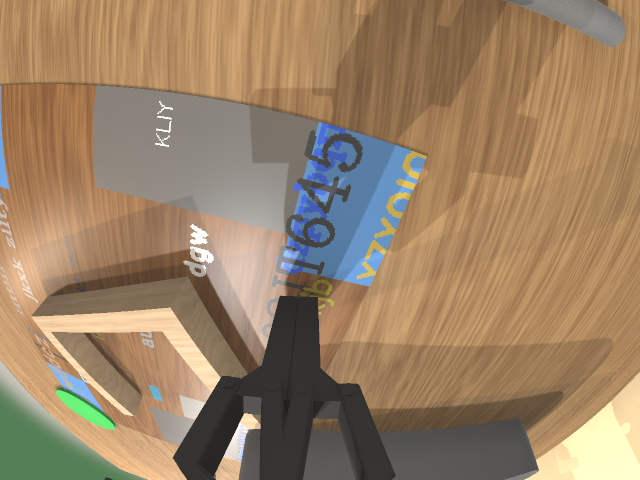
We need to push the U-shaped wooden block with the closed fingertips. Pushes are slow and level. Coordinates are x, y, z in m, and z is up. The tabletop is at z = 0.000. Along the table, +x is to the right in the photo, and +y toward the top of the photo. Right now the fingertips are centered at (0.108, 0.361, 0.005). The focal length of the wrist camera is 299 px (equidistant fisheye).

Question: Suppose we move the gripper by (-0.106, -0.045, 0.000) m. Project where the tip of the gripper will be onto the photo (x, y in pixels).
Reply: (142, 346)

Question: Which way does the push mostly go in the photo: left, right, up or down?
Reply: left

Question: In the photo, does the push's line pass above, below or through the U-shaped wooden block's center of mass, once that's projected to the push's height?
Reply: Through it

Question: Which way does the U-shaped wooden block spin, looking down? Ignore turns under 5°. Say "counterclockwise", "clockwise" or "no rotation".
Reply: no rotation
